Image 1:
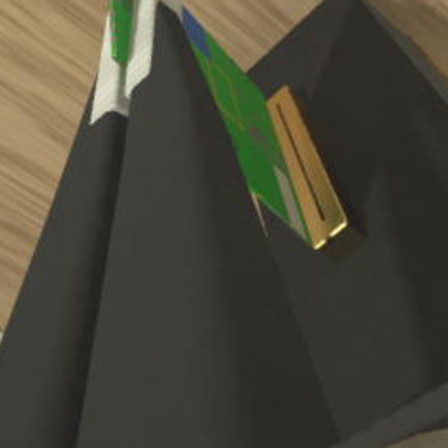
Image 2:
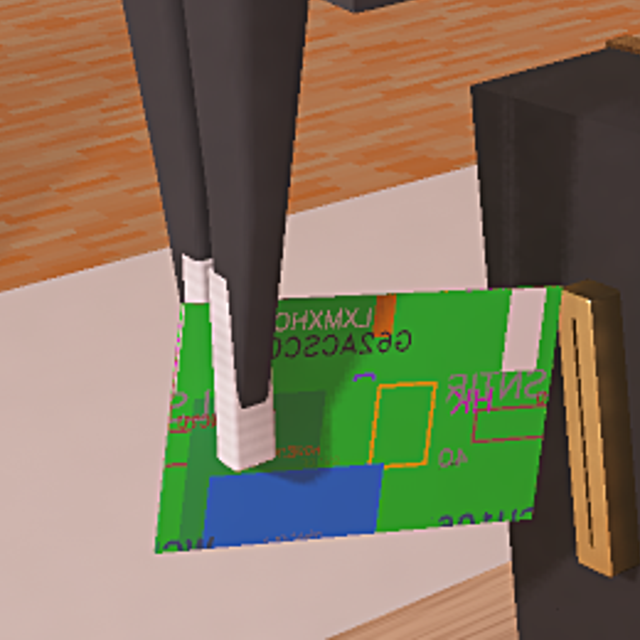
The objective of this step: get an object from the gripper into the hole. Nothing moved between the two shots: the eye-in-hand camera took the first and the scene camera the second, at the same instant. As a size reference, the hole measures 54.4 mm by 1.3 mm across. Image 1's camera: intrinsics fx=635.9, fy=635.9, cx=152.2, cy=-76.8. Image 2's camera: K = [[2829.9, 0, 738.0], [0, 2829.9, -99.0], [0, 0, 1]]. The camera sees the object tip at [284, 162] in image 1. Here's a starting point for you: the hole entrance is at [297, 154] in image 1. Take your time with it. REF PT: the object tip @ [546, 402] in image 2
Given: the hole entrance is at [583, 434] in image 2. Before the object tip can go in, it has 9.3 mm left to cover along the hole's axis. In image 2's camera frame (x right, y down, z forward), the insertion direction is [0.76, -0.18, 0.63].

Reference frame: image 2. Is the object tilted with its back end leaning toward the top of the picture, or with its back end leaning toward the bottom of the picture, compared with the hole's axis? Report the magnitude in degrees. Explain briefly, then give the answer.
Tip at [546, 402]
50 mm back along its center line: [333, 417]
If it were straight, that would be at [354, 473]
The difference has a component of 60.0 px toward the top of the picture
At about 4.83 px/mm, that's 60.0 / 4.83 = 12.4 mm
Its back end leans asin(12.4 / 50) = 14° that way, so its tip points toward the bottom of the picture
So: Up, 14 degrees
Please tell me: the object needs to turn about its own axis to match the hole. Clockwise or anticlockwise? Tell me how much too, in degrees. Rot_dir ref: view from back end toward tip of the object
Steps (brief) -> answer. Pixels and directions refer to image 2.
Across its tip, its midline runs from [531, 512] to [561, 292]
Matched to the hole, that would run from [537, 516] to [556, 288]
So it's rolled about 6° clockwise
So: Anticlockwise, 6 degrees
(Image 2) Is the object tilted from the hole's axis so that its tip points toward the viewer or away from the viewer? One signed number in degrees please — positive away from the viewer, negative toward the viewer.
-5
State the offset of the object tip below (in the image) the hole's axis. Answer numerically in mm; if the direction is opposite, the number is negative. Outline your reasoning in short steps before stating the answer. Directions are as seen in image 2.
Tip at [546, 402], hole at [583, 434]
Gap along the axis ≈ 9.3 mm
Pushed straight in, it lands at [580, 390]
Its miss has a component of 41.9 px toward the top of the picture
Scale that way ≈ 4.57 px/mm
Offset = 41.9 / 4.57 = 9.2 mm
So: -9.2
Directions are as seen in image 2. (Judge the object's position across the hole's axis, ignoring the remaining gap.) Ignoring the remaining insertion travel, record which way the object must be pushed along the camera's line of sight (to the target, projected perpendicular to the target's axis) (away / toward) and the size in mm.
Away, 4.9 mm
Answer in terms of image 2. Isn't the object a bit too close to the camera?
Yes
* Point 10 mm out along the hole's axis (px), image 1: [275, 137]
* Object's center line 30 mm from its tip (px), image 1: [232, 107]
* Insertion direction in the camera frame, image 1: [0.74, 0.63, 0.25]
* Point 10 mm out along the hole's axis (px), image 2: [546, 448]
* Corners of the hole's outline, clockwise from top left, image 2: [572, 321], [575, 323], [593, 544], [590, 543]
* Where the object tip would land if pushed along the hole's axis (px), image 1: [305, 178]
